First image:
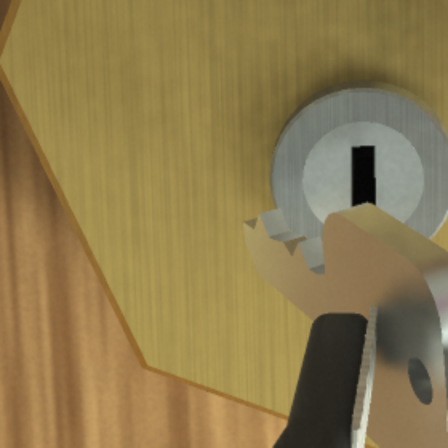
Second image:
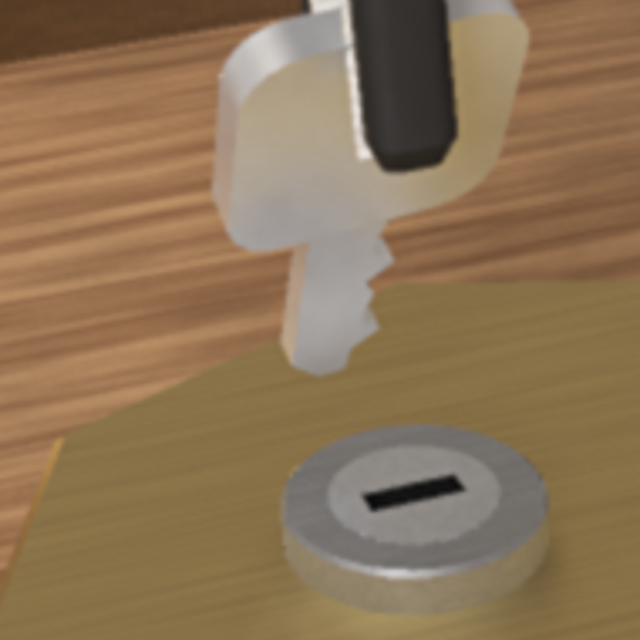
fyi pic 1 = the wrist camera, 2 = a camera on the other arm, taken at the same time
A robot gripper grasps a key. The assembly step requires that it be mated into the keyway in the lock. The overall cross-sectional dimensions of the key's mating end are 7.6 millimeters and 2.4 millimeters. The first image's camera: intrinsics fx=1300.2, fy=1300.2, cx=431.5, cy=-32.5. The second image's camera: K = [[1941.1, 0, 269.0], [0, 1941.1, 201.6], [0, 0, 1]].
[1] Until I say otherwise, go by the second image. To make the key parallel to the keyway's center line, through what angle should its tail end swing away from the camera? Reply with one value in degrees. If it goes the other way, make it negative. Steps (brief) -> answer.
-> If it were straight, the key would be seen about 60° from end-on
It's seen about 33° from end-on
Its tail end leans 60 - 33 = 27° closer to the camera, so its tip points farther from the camera
Answer: 27
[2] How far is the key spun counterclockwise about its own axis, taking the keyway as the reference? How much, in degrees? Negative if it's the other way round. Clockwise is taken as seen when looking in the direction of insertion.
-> 5
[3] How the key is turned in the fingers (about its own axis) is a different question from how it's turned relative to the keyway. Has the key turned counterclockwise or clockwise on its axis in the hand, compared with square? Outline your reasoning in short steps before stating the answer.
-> Across its tip, its midline runs from (313, 364) to (339, 357)
Square in the fingers, that would run from (313, 363) to (340, 359)
So it's rolled about 9° counterclockwise
Answer: Counterclockwise
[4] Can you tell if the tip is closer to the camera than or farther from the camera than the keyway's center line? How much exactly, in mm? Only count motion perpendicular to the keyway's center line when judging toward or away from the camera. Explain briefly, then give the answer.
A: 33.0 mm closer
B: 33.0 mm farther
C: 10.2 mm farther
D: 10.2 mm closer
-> The second image: tip at (326, 361), keyway at (413, 493)
The first image: tip at (254, 228), keyway at (363, 180)
Let g be the gap along the axis, d the offset away from the second image's camera, and s the offset to the right in the second image
s ≈ -6.4 mm
In the second image it looks 11.0 mm out along the axis: 0.83 g + 0.56 d + 0.01 s = 11.0
In the first image it looks -11.4 mm across the axis (right is positive): -0.97 d + 0.24 s = -11.4
Solving: g = 6.5 mm, d = 10.2 mm
Answer: C
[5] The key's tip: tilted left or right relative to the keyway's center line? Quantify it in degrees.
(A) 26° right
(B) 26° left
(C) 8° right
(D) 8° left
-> D
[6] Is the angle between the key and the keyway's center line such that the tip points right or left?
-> Left
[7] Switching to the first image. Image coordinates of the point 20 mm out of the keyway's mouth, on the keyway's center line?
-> (360, 246)
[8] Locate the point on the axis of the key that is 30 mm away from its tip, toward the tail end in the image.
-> (391, 337)
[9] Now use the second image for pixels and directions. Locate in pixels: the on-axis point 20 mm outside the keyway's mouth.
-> (403, 267)
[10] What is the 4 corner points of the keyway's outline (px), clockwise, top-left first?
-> (360, 494), (454, 473), (467, 491), (371, 513)
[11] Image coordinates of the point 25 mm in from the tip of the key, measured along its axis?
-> (357, 175)
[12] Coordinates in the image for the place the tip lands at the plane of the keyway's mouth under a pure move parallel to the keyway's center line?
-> (330, 428)
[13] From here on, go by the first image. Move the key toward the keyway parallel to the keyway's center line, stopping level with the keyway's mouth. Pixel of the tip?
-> (259, 208)
